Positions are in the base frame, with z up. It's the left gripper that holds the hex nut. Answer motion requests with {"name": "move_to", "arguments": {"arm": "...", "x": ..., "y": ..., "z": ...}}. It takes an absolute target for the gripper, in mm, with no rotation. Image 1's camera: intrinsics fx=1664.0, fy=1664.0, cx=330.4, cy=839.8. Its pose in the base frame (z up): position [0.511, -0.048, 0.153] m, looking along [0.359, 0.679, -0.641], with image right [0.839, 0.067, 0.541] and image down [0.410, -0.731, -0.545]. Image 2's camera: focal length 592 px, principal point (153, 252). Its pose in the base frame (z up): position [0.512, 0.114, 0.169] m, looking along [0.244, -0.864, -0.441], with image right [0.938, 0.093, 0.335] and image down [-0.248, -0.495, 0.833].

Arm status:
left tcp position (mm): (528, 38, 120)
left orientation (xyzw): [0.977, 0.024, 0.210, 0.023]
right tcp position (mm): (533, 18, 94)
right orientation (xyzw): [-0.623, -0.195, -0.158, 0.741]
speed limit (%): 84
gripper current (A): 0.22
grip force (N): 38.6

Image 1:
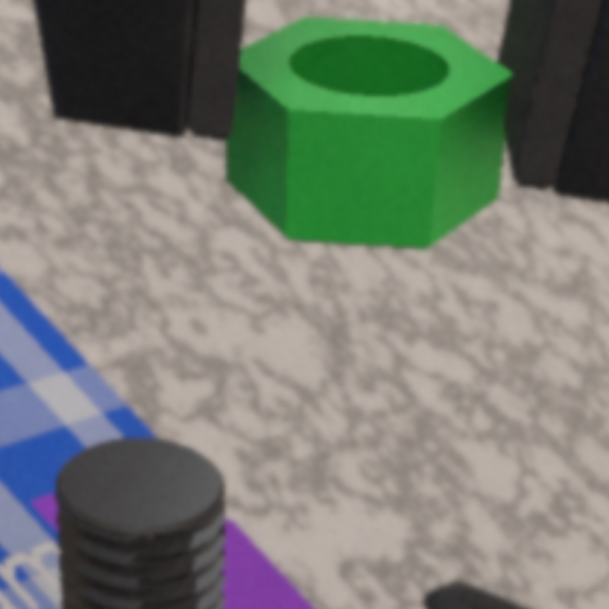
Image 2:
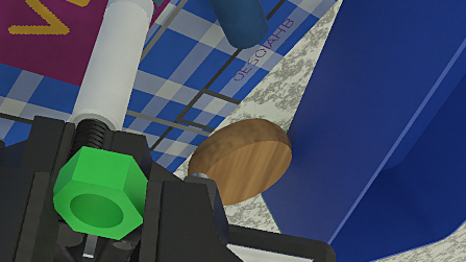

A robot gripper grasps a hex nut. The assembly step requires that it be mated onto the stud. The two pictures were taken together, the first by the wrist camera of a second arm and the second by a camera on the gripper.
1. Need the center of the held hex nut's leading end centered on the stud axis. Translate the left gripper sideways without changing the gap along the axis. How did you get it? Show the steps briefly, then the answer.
Now at (528, 38, 120)
Move by (-8, -24, -3)
x: 528 - 8 = 520
y: 38 - 24 = 14
z: 120 - 3 = 117
Answer: {"name": "move_to", "arguments": {"arm": "left", "x": 520, "y": 14, "z": 117}}
